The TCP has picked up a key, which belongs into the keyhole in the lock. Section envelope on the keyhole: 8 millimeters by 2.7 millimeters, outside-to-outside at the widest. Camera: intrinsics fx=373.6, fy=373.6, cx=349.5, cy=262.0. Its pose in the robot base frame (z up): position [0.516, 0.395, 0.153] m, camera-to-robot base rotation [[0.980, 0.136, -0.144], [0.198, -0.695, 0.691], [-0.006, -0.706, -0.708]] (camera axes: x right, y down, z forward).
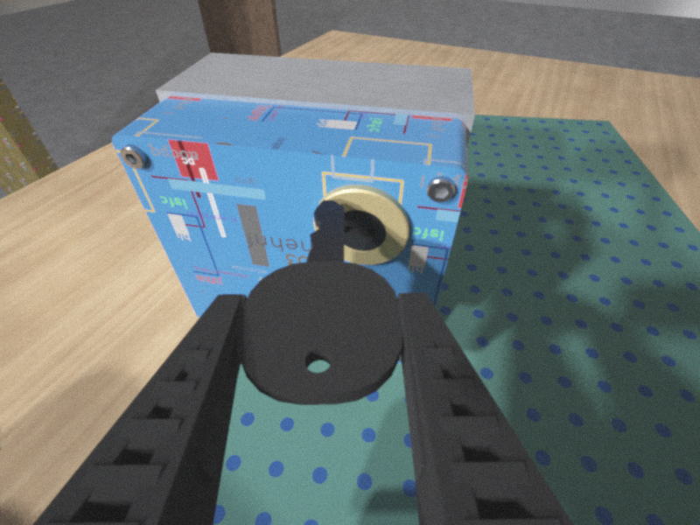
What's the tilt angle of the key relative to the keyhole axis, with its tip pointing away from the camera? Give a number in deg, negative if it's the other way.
+4

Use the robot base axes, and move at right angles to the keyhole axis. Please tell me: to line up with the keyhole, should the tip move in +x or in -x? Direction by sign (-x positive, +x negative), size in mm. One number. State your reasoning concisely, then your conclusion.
Move right ≈ 9.5 mm, along [0.96, 0.00, -0.27]
Move away from the camera ≈ 7.5 mm, along [-0.27, 0.00, -0.96]
x: 9.5 × 0.96 + 7.5 × -0.27 = 7.1 mm
Answer: -7.1

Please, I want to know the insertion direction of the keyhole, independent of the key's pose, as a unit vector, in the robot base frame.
[0.00, 1.00, 0.00]

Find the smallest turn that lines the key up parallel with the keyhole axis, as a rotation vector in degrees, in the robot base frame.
[0, 0, -12]

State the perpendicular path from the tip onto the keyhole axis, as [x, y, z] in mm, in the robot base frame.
[7.2, 0.0, -9.8]

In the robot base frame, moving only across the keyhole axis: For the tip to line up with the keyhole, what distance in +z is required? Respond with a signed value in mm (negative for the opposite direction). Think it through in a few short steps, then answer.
Move right ≈ 9.5 mm, along [0.96, 0.00, -0.27]
Move away from the camera ≈ 7.5 mm, along [-0.27, 0.00, -0.96]
z: 9.5 × -0.27 + 7.5 × -0.96 = -9.8 mm
Answer: -9.8

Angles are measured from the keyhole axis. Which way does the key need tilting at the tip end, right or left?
Right

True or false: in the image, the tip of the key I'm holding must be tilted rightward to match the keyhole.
True

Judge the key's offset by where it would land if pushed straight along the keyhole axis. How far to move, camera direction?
7.5 mm away from the camera.

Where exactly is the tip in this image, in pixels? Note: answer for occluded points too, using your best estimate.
(328, 204)

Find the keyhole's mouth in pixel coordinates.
(360, 231)

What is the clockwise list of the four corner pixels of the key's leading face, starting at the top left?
(323, 199), (333, 199), (333, 208), (323, 208)

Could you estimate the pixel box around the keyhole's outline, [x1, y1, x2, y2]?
[344, 225, 375, 237]

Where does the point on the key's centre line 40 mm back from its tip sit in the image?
(319, 351)

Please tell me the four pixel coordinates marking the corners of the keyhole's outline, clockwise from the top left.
(344, 225), (375, 229), (375, 237), (345, 233)

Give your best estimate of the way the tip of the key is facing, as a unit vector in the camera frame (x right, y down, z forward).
[-0.01, -0.70, 0.71]

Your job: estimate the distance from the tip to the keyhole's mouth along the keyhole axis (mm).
3.0 mm

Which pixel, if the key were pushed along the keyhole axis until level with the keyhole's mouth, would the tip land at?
(331, 196)

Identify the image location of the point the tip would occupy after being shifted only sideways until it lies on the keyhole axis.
(357, 238)

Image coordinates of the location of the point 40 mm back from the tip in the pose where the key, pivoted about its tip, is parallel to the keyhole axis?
(269, 348)
